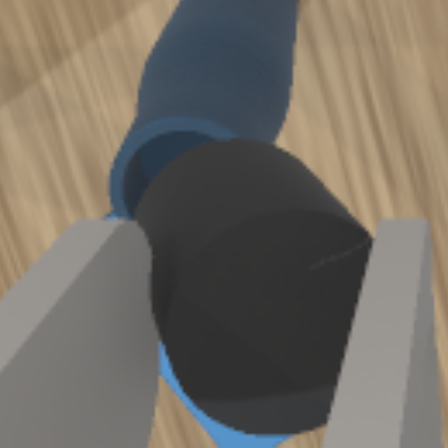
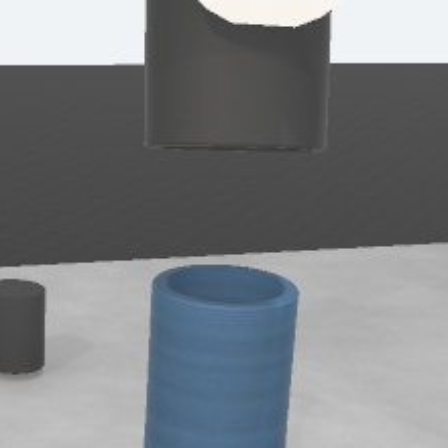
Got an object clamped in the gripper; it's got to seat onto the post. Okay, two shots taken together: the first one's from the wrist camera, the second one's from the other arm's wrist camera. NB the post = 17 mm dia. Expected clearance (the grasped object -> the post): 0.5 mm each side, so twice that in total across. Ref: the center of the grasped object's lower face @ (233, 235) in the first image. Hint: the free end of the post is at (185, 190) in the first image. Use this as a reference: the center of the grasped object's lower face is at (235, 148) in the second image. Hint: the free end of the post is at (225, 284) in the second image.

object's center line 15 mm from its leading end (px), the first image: (262, 282)
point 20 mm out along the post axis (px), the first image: (166, 250)
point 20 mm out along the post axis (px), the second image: (237, 106)
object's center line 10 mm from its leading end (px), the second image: (237, 56)
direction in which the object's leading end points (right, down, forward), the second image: [-0.02, 0.97, 0.25]
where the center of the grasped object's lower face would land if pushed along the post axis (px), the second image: (227, 269)
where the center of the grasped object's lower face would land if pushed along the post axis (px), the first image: (240, 194)
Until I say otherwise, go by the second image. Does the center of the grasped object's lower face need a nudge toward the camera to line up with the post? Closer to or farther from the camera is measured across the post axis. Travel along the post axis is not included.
yes
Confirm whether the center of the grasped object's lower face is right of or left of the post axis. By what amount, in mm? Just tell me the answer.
0.0 mm
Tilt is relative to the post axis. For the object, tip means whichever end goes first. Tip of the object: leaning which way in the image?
Right
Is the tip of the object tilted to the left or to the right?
The tip is tilted to the right.
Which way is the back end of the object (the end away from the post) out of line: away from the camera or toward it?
Away from the camera
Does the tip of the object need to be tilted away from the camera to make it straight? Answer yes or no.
yes
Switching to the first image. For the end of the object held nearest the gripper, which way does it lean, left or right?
right
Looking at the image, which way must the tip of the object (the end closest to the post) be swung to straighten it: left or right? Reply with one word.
right
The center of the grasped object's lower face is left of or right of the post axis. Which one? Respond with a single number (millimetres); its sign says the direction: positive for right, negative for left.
+6.1
